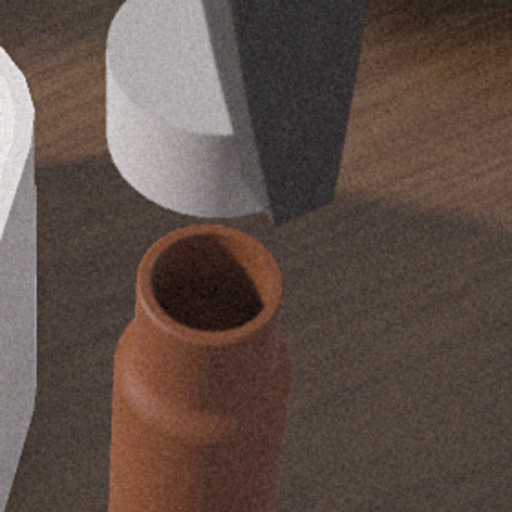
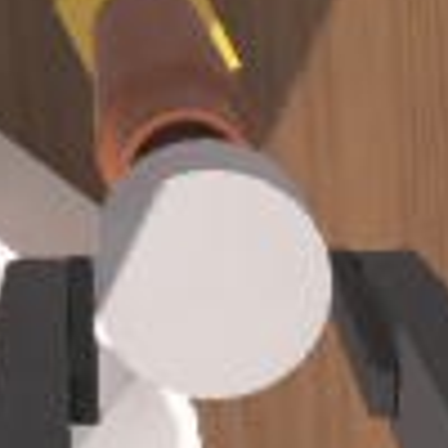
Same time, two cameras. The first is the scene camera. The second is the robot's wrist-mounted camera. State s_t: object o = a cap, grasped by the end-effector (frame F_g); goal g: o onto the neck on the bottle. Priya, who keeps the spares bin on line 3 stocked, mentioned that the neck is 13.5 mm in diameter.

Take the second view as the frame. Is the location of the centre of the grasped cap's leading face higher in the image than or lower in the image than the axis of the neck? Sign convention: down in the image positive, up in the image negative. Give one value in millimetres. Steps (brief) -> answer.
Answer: Leading end at (204, 245), neck at (186, 175)
Gap along the axis ≈ 22.2 mm
Pushed straight on, it lands at (187, 183)
Its miss has a component of 8.1 px down in the image
Scale that way ≈ 10.15 px/mm
Offset = 8.1 / 10.15 = 0.8 mm
Final answer: 0.8
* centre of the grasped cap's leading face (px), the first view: (215, 134)
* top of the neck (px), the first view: (210, 281)
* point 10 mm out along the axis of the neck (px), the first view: (216, 216)
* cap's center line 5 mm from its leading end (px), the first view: (216, 96)
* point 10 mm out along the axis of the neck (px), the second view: (193, 200)
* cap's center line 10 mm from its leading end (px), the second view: (211, 282)
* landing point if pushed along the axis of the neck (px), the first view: (202, 285)
